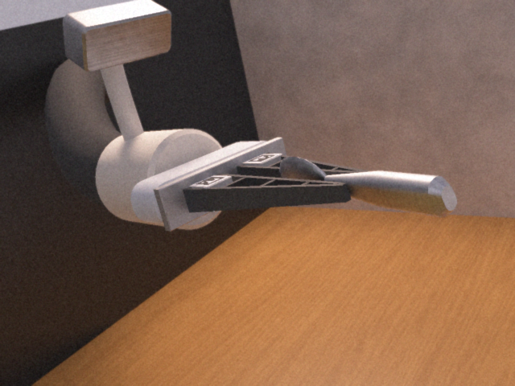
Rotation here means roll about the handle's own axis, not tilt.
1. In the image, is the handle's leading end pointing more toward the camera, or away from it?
Toward
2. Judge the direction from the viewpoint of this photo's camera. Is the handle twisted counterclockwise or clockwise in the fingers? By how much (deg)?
Counterclockwise, 15°
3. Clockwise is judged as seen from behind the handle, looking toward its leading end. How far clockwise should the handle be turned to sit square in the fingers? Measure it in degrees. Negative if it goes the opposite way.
-15
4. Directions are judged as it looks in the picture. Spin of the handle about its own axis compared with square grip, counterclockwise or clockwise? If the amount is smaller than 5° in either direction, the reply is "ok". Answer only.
Counterclockwise
